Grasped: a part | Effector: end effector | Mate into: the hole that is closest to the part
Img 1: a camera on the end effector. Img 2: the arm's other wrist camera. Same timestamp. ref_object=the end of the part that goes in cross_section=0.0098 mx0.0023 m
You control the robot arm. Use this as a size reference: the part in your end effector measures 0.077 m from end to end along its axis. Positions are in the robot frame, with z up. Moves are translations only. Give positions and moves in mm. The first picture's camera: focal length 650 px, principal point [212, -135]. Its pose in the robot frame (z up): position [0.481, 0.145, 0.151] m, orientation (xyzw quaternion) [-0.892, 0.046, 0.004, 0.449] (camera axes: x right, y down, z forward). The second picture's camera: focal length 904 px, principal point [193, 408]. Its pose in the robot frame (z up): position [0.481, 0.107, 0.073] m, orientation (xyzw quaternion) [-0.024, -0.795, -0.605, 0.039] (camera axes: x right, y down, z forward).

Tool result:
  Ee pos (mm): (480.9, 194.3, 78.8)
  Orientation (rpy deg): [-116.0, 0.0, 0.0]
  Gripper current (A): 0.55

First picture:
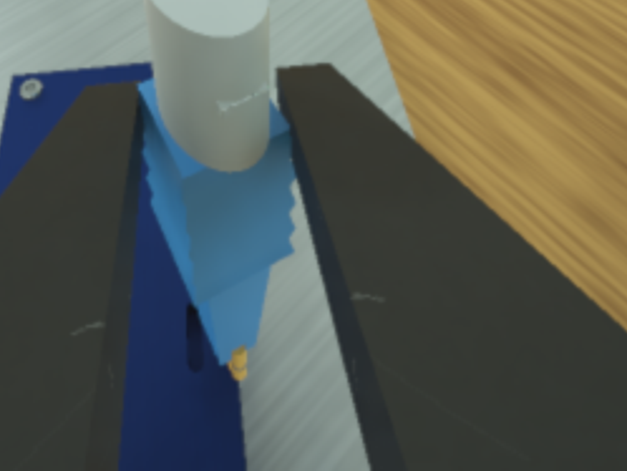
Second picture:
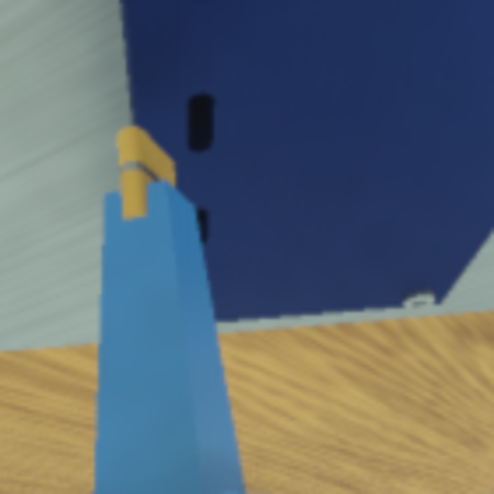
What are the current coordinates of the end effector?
(480.9, 194.3, 78.8)
